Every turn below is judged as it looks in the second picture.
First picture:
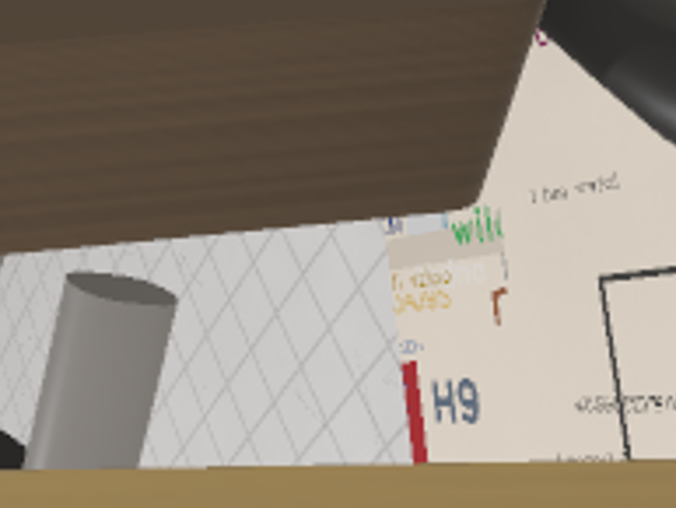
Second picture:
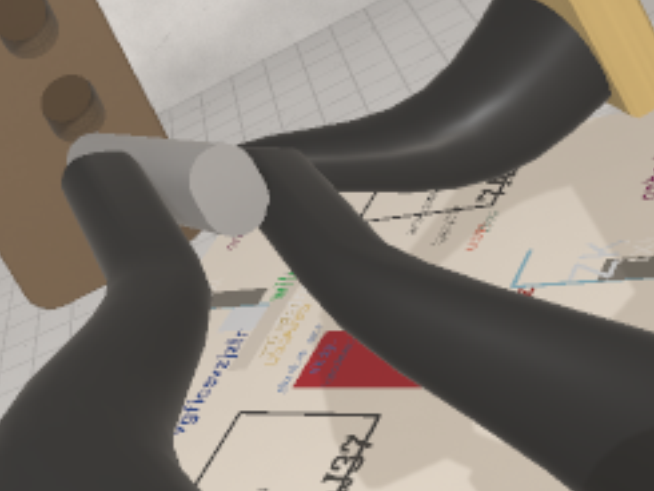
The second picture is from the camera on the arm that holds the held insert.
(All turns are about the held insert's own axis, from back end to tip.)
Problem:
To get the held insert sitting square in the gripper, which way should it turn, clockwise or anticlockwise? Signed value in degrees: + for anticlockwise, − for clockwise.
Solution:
-31
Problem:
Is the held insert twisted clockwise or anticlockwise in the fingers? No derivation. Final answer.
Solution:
Anticlockwise
